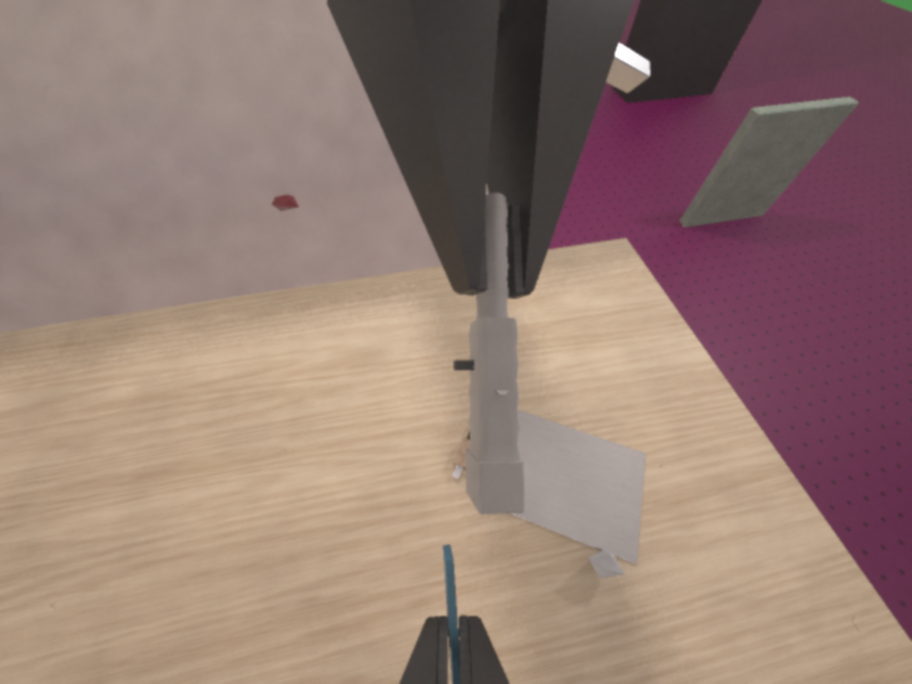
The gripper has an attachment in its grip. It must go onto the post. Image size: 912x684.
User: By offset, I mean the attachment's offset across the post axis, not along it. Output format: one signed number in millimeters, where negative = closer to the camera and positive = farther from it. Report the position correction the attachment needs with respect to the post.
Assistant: 8.1

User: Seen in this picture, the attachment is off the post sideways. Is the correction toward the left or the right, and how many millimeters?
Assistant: Toward the left, 11.5 mm

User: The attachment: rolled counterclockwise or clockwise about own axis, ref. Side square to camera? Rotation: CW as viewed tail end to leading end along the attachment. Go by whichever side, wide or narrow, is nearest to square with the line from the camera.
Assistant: counterclockwise

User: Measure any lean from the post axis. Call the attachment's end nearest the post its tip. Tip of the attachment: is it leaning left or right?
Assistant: Left.

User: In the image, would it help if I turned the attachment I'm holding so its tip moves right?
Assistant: Yes

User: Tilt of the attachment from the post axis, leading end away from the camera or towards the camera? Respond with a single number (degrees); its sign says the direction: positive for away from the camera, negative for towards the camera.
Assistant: -5

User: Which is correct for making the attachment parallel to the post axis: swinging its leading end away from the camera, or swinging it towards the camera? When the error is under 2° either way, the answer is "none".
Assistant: away

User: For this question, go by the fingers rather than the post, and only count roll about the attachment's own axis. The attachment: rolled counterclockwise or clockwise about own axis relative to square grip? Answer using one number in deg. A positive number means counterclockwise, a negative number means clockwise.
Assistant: -20
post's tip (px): (448, 551)
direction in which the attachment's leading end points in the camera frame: [0.00, 1.00, -0.09]
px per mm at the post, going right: 4.0
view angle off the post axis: 61°
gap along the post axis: 0.0153 m
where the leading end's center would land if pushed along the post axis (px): (497, 569)
